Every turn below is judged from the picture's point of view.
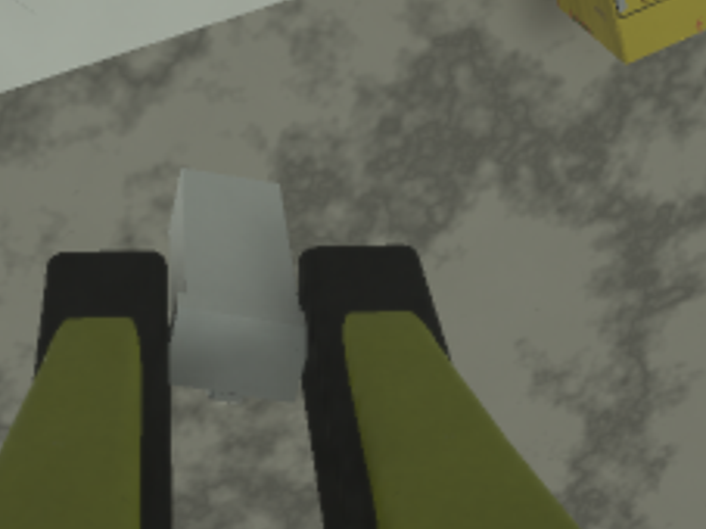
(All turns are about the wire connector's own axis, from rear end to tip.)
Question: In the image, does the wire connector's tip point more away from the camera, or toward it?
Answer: Away
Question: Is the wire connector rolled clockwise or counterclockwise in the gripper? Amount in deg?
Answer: 12° clockwise
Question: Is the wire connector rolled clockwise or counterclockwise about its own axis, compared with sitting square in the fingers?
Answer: Clockwise
